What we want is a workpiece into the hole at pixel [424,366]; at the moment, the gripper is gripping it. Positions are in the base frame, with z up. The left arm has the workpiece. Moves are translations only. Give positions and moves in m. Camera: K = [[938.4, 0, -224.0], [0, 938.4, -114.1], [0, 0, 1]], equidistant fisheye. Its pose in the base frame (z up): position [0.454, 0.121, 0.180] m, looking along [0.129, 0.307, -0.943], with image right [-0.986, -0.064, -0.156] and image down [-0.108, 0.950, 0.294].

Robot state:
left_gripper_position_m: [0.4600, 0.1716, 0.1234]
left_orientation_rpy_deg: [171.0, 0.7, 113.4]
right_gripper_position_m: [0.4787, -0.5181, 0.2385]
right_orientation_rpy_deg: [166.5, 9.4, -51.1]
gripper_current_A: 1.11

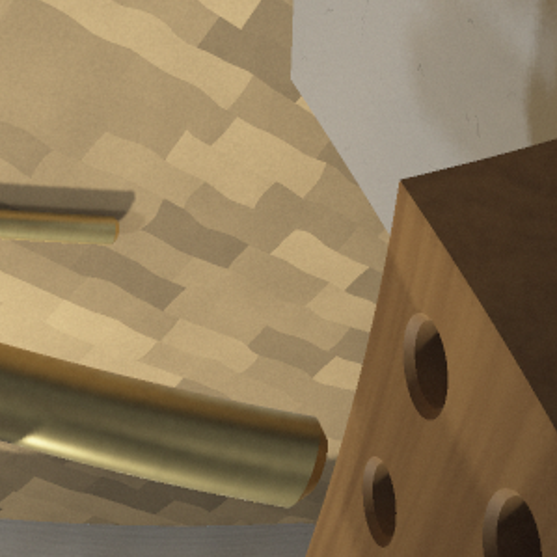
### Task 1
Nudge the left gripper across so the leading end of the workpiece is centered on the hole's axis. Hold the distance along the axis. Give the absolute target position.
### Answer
[0.4597, 0.1728, 0.1156]
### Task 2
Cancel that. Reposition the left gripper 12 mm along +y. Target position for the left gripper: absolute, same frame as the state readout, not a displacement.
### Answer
[0.4600, 0.1836, 0.1234]
